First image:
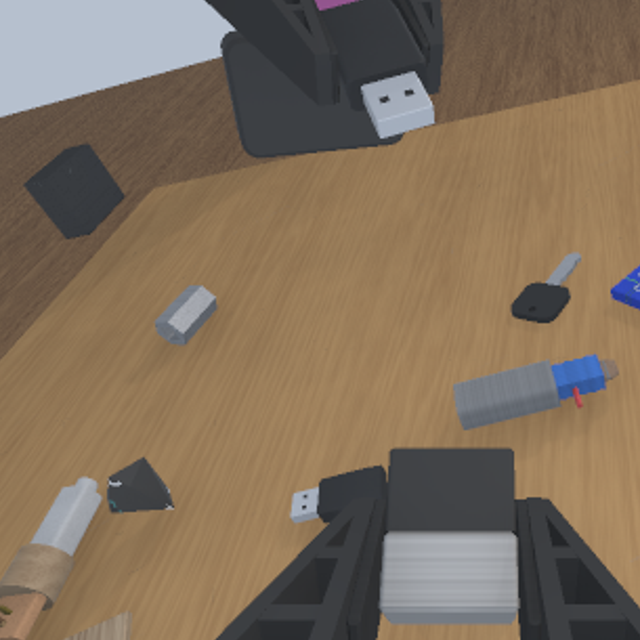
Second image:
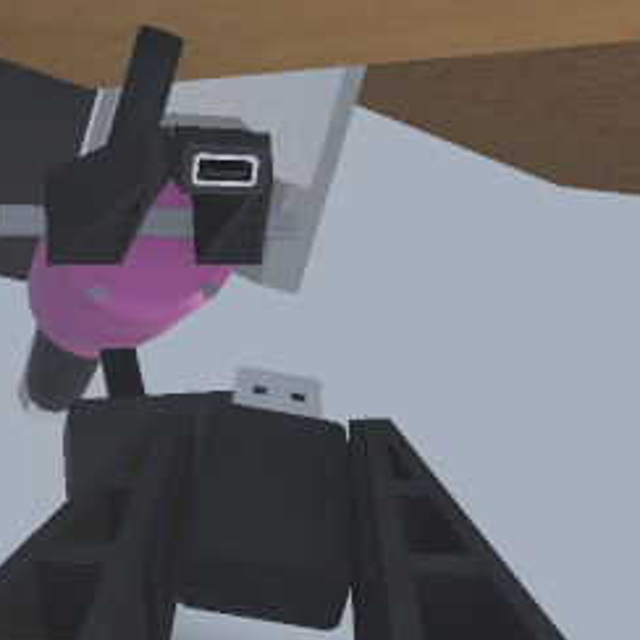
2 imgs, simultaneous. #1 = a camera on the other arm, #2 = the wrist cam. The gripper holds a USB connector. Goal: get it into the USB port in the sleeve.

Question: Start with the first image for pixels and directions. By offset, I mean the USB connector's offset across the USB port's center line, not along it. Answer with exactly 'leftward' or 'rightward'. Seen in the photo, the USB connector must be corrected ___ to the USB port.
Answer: rightward
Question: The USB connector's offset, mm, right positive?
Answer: -11 mm
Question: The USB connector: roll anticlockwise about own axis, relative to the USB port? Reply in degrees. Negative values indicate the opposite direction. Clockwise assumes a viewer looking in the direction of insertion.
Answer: -2
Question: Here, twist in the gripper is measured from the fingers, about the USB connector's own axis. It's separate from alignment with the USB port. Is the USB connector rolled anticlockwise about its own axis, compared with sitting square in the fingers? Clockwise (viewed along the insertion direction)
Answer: No
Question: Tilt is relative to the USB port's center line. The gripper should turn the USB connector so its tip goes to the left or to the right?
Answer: So the tip goes to the left.
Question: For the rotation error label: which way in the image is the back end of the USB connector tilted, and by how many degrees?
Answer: Left, 21°
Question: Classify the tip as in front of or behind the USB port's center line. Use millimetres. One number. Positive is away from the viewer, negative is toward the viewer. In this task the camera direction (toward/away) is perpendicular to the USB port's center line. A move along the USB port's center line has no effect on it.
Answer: -7
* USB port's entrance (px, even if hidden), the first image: (452, 461)
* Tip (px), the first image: (406, 122)
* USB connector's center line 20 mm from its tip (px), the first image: (378, 64)
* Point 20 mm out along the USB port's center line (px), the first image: (454, 355)
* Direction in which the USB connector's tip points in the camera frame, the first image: [0.35, 0.81, -0.46]
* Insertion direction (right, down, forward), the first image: [0.00, 0.87, -0.49]
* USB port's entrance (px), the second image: (225, 170)
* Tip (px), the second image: (277, 385)
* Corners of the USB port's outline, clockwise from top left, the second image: (198, 158), (253, 160), (250, 182), (196, 180)
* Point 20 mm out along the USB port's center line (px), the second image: (251, 204)
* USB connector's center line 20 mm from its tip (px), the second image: (271, 474)
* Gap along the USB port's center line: 70 mm
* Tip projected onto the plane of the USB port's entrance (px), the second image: (175, 205)
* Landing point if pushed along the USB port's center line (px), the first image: (382, 440)
